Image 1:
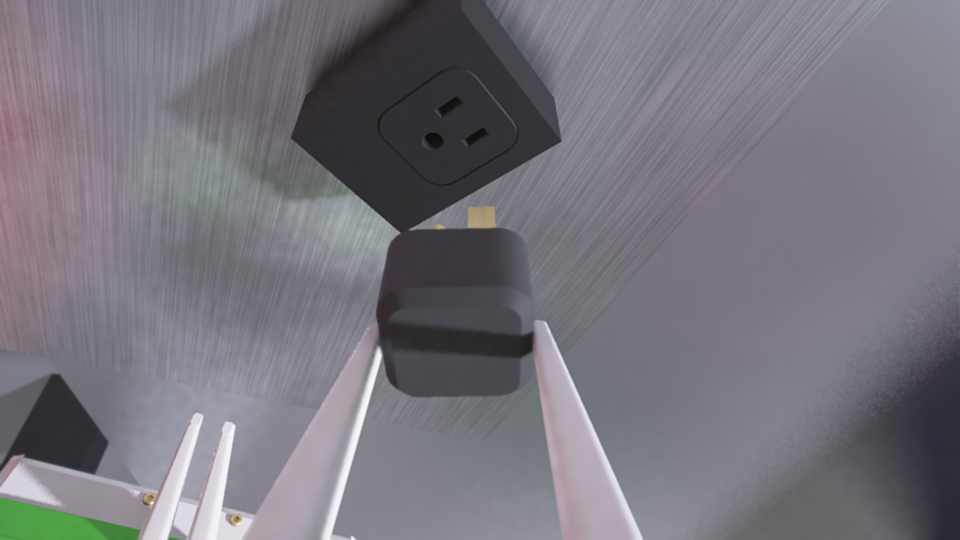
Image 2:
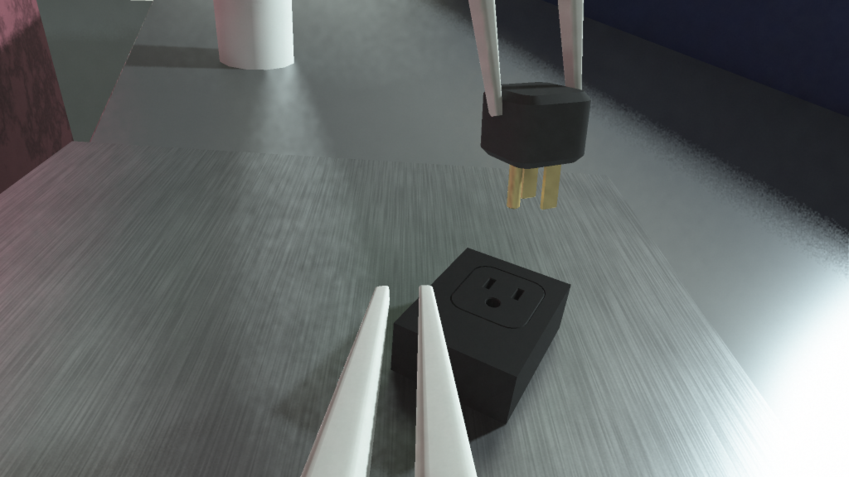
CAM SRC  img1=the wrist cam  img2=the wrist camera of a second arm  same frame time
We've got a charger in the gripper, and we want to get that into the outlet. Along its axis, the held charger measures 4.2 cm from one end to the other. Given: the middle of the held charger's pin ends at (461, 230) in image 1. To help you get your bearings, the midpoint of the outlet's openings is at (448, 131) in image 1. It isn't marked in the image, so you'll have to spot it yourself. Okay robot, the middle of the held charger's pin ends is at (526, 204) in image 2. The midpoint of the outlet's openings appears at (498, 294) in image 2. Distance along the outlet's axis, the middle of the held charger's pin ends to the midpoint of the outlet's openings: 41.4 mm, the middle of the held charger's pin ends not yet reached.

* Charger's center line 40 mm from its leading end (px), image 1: (457, 347)
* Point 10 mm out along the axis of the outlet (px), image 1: (447, 151)
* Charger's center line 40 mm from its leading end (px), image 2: (536, 94)
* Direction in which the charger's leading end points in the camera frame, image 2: [-0.01, 0.92, 0.40]
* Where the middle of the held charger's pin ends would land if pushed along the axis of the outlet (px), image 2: (508, 294)
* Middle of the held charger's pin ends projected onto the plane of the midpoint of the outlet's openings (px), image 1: (462, 133)
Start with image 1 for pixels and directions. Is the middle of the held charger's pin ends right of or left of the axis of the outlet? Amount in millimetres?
Right, 4 mm
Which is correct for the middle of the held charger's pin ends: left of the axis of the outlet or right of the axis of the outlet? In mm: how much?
Right, 4 mm
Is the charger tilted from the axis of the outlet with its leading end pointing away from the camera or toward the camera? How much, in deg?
Away, 9.0°
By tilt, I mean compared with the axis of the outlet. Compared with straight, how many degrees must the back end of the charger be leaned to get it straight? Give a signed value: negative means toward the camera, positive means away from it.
+9.0°
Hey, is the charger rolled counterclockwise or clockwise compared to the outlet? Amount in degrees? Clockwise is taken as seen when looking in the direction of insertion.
Clockwise, 35.2°
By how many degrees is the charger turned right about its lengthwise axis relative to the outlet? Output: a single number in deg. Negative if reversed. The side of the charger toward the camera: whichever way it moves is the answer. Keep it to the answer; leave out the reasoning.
35.2
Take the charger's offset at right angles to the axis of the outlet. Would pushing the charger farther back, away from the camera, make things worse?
Yes
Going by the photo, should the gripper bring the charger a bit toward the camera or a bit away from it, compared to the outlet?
A bit toward the camera, 1 mm.
